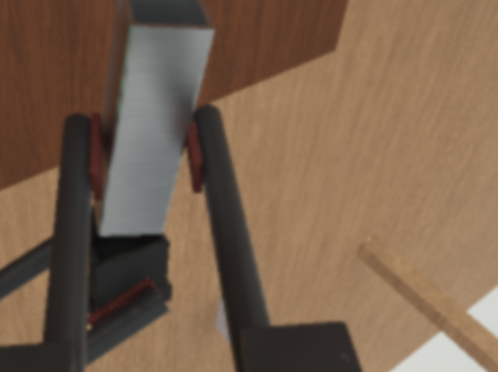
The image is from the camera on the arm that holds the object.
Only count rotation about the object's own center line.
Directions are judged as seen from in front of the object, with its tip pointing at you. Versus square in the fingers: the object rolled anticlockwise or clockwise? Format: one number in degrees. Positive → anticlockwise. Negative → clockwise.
-6
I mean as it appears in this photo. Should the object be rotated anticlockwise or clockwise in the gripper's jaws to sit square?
clockwise
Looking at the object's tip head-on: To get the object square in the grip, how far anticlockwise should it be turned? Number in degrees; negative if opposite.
6
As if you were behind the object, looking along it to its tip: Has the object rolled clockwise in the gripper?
no
